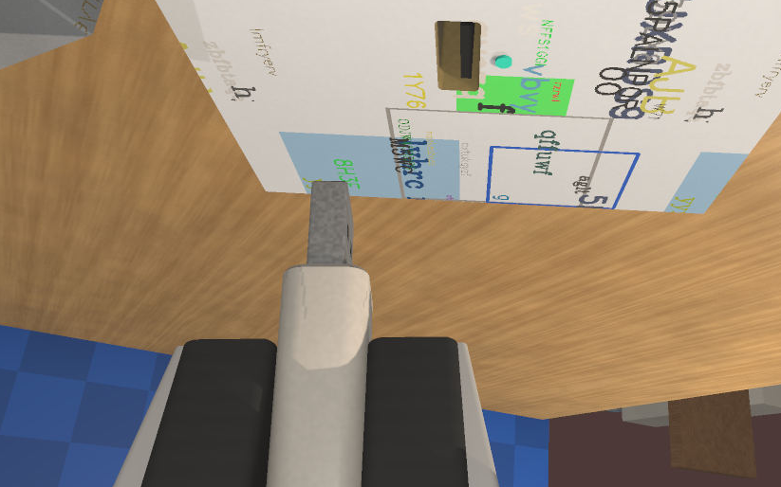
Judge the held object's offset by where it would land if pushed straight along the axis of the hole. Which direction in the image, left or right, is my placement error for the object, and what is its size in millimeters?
Left, 13.4 mm
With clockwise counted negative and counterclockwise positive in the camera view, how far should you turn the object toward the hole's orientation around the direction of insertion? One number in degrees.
+4°
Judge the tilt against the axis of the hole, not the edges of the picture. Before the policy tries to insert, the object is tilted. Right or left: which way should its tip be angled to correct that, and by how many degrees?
Right, 5 degrees
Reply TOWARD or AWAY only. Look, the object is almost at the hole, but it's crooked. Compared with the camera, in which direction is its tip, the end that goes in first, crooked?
AWAY
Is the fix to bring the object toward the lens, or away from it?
Toward the lens, 18.5 mm.
